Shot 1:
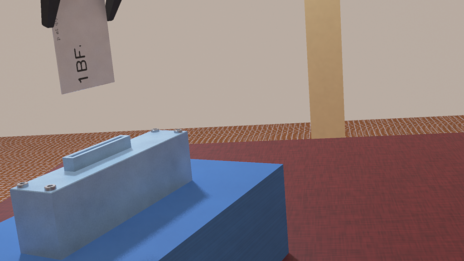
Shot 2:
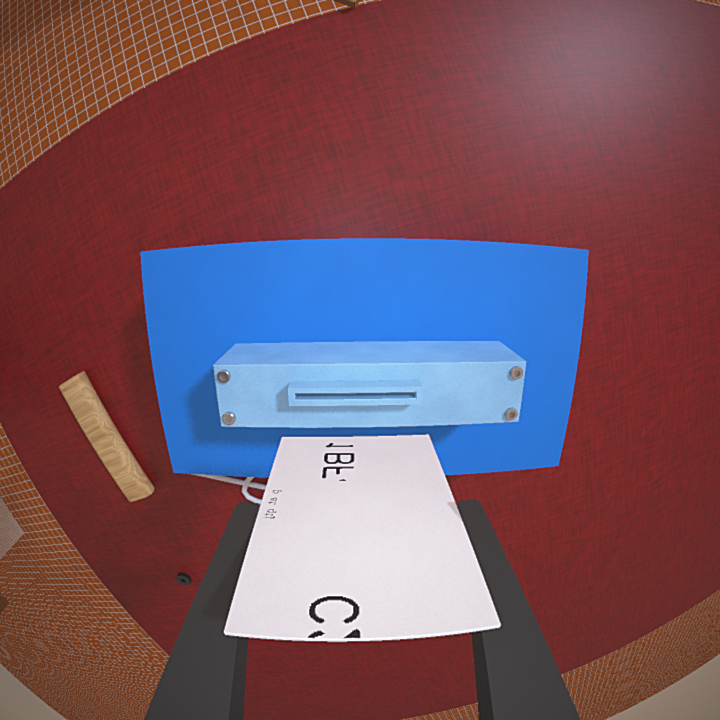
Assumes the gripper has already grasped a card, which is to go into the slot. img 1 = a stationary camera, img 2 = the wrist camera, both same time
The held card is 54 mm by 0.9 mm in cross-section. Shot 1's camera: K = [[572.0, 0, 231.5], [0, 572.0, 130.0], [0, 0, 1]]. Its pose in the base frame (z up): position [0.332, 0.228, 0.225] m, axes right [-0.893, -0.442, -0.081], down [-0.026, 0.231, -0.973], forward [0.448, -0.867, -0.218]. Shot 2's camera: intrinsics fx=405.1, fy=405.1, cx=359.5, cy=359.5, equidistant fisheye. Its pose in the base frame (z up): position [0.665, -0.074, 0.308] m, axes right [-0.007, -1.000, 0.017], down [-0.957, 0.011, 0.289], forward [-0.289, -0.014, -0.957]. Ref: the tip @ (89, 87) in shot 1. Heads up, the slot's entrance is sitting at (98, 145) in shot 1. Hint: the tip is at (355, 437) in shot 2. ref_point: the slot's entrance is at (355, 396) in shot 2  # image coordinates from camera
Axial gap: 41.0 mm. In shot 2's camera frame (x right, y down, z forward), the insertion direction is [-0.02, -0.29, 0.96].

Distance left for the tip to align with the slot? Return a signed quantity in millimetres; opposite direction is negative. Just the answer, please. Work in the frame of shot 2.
-0.2
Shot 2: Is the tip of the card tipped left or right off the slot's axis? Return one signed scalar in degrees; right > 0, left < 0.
-0.6
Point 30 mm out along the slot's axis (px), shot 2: (355, 425)
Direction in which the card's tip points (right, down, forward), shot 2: [-0.03, -0.28, 0.96]
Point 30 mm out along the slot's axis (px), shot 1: (92, 103)
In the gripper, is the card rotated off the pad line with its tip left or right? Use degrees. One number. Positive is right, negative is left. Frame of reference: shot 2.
-0.9
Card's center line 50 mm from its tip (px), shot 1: (79, 13)
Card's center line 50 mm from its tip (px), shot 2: (358, 525)
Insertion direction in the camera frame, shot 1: [0.08, 0.97, 0.22]
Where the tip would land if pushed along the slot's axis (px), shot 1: (97, 145)
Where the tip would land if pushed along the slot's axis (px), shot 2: (354, 395)
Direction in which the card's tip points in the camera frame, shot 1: [0.08, 0.97, 0.21]
